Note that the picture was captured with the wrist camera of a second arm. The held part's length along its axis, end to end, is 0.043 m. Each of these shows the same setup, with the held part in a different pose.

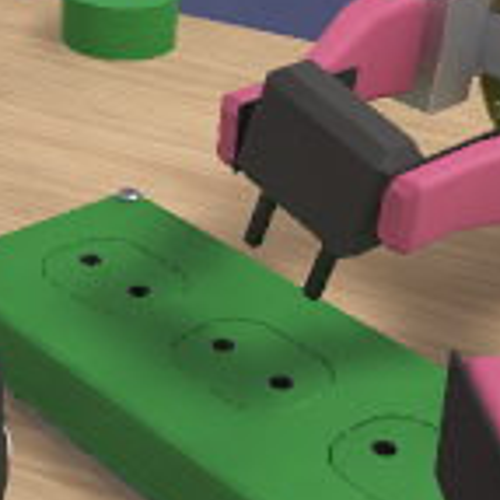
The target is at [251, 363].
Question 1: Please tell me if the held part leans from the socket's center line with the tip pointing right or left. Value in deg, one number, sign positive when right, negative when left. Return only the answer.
-11.7

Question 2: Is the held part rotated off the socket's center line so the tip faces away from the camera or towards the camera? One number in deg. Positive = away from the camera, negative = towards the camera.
+8.6

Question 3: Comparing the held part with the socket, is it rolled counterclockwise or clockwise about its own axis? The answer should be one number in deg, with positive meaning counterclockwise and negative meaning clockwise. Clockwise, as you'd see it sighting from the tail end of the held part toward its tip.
+1.4
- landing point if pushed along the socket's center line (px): [269, 353]
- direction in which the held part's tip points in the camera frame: [-0.24, 0.63, 0.74]

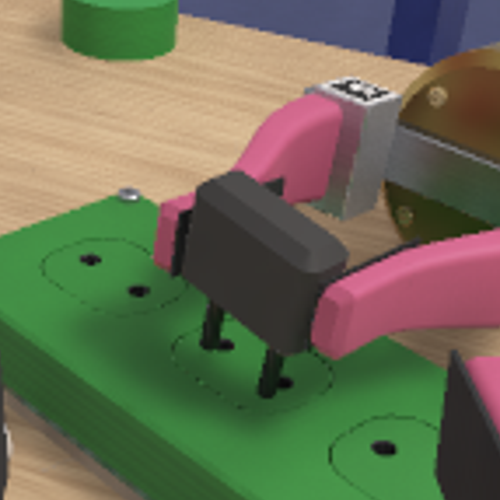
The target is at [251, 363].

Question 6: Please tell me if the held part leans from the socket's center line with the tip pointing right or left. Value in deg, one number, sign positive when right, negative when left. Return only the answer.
-5.1

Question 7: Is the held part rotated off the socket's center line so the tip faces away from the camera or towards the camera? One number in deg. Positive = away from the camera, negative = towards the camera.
+5.2

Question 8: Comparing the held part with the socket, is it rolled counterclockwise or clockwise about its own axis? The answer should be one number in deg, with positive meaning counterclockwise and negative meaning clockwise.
-0.5
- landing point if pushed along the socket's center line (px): [235, 376]
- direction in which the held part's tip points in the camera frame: [-0.13, 0.70, 0.70]

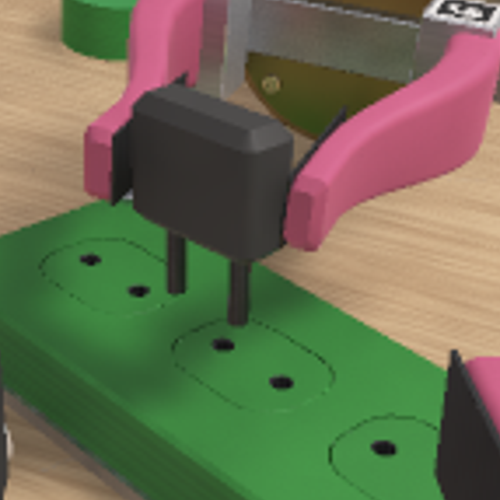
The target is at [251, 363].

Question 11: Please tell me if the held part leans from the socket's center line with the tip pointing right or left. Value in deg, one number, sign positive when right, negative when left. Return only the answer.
+3.6

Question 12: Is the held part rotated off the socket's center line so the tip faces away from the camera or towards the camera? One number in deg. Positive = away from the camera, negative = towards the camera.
-3.8

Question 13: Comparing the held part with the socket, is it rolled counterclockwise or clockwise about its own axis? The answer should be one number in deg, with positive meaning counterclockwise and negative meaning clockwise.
-0.6
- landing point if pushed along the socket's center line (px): [198, 392]
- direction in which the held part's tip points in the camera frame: [0.00, 0.82, 0.58]

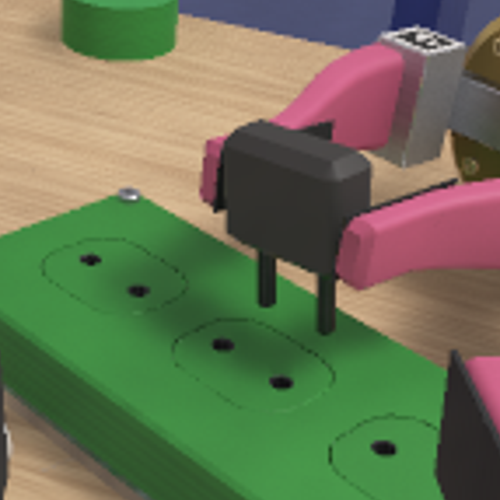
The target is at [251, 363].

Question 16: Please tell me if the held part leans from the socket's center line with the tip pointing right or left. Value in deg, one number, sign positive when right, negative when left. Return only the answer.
+7.4

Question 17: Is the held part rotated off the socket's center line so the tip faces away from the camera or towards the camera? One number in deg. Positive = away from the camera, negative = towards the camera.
-2.9

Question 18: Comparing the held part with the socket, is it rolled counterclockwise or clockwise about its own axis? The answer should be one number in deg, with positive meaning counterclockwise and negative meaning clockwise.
-1.5
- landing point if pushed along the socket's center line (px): [291, 342]
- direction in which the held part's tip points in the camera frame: [0.06, 0.81, 0.58]
